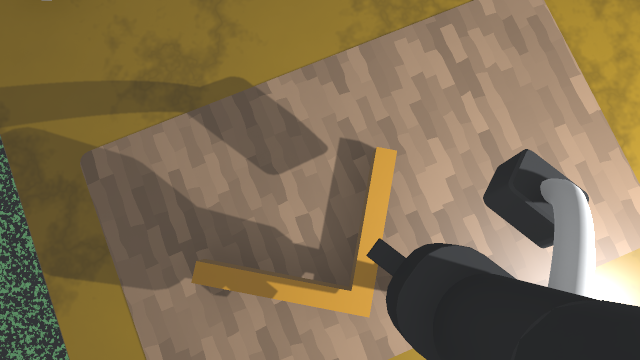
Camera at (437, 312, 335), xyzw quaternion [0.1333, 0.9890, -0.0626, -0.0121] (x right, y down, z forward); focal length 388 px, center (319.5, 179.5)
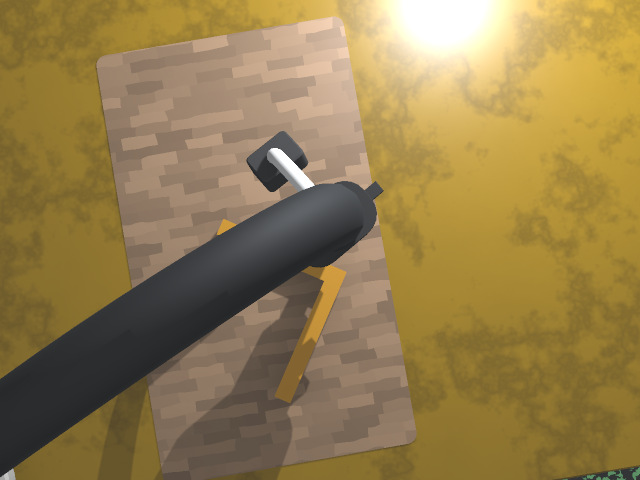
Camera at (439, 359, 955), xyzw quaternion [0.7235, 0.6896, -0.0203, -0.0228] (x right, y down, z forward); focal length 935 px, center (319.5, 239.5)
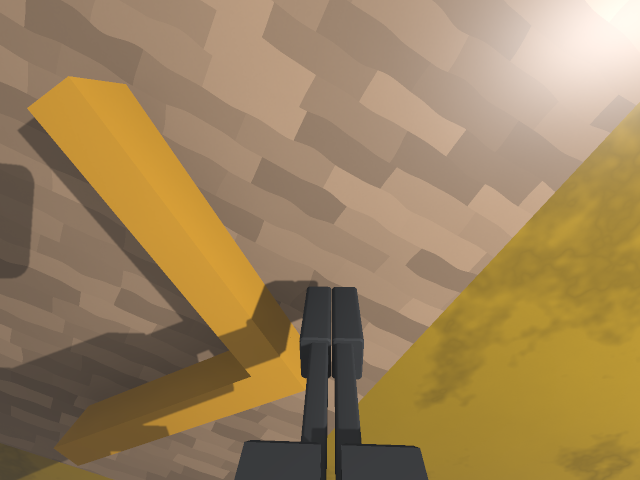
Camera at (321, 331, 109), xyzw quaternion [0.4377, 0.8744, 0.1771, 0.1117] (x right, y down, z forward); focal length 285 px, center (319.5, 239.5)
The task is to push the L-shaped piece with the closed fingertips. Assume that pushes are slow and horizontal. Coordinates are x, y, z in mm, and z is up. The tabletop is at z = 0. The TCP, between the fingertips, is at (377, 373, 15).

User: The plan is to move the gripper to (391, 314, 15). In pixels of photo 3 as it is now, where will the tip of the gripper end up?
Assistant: (183, 246)

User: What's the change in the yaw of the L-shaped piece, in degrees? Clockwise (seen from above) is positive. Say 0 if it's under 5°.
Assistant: -15

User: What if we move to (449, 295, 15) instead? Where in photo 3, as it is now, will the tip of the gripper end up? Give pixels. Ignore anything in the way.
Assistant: (86, 319)

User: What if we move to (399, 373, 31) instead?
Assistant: (296, 367)
